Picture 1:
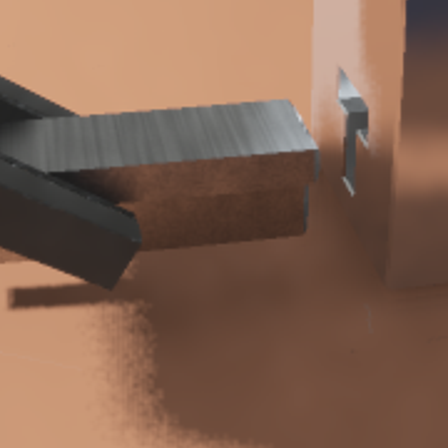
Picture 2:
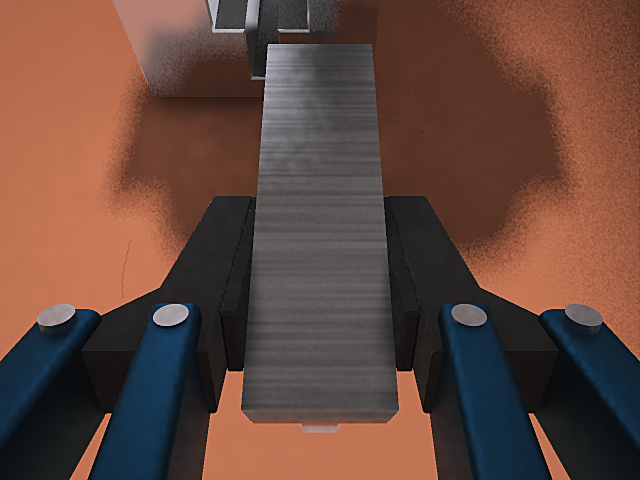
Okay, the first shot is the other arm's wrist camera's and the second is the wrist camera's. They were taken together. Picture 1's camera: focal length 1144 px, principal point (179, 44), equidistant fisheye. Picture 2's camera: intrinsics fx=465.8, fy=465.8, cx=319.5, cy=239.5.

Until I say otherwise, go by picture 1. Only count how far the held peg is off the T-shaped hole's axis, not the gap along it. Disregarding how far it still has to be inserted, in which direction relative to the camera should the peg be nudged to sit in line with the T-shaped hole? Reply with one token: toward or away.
away

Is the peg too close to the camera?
Yes.
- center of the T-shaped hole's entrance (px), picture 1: (350, 137)
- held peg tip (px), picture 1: (305, 174)
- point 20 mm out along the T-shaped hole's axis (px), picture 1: (261, 145)
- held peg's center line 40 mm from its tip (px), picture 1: (111, 192)
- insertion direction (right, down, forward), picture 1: [0.99, -0.07, 0.12]
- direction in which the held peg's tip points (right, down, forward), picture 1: [0.99, -0.08, 0.12]
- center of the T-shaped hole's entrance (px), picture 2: (262, 43)
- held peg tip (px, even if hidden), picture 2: (320, 80)
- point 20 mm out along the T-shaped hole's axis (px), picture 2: (257, 98)
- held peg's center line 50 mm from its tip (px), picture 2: (320, 258)
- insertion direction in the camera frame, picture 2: [0.00, -0.89, 0.46]
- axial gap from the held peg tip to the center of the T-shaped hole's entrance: 13.8 mm
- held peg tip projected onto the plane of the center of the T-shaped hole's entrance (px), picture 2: (320, 42)
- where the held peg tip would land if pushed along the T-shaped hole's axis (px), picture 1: (369, 168)

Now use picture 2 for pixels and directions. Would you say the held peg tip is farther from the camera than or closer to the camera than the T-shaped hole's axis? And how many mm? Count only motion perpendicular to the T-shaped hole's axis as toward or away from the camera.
closer, 1.5 mm
